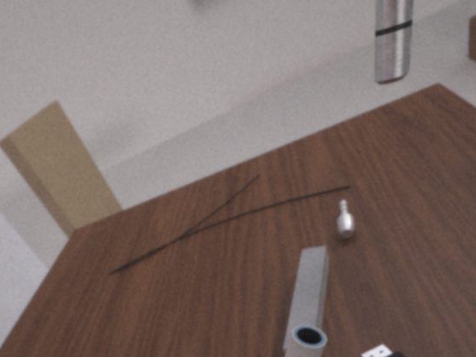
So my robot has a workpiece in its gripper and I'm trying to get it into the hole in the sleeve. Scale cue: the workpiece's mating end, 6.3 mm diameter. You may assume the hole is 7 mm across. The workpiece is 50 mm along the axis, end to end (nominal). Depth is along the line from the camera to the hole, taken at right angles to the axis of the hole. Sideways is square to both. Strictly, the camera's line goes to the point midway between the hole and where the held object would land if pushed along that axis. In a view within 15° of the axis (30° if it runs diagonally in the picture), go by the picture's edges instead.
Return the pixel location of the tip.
(391, 81)
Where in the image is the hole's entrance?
(309, 336)
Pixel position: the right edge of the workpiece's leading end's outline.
(403, 78)
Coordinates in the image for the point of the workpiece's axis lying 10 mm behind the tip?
(393, 24)
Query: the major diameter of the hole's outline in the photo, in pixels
26
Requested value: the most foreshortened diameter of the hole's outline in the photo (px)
15
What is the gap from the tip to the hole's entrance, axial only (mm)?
61.6
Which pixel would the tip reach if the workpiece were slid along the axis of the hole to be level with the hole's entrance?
(317, 304)
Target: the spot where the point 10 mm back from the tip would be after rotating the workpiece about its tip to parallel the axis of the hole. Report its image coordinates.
(410, 21)
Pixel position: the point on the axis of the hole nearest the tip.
(390, 93)
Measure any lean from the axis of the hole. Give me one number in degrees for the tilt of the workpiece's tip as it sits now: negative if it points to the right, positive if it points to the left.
-17°
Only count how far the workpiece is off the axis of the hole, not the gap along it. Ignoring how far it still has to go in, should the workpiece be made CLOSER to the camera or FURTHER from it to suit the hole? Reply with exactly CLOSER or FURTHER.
CLOSER
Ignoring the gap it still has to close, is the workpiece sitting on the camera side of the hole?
No
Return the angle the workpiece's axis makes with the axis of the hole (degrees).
17
